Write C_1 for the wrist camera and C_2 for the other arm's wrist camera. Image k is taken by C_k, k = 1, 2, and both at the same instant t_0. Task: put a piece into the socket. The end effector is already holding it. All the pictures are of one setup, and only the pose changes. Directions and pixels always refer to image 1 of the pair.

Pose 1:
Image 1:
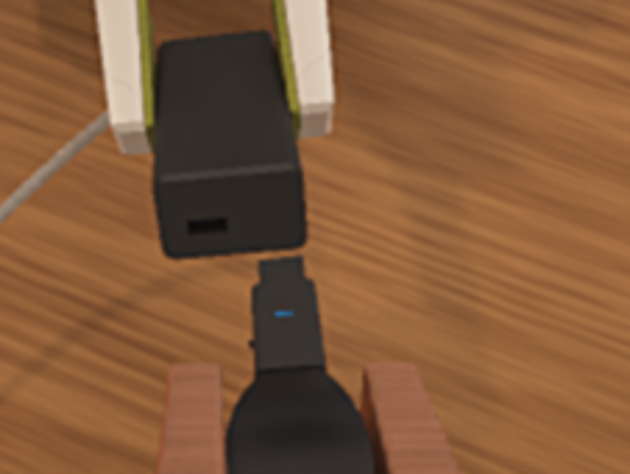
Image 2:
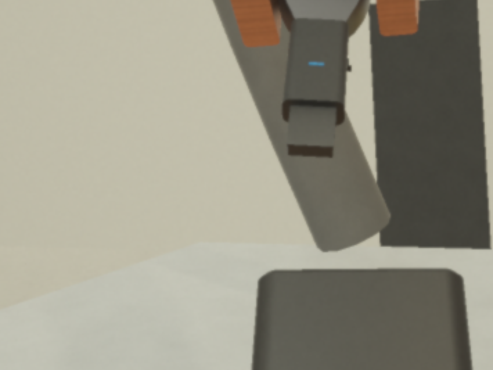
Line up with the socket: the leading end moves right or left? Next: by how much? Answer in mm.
Left, 10 mm

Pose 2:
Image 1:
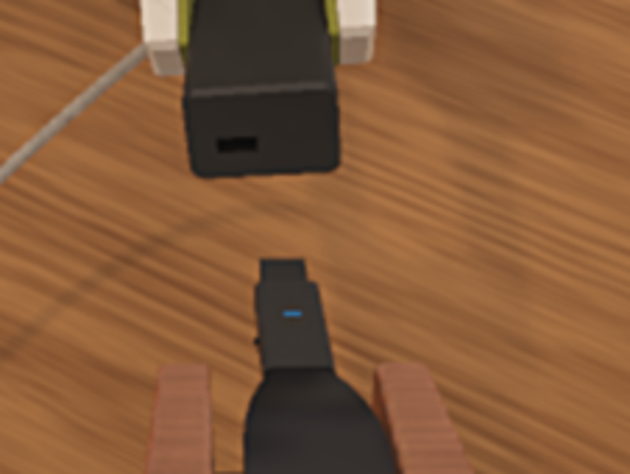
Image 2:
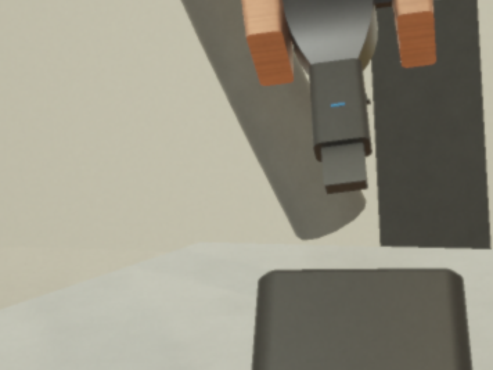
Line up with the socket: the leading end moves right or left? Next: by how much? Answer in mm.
Left, 6 mm
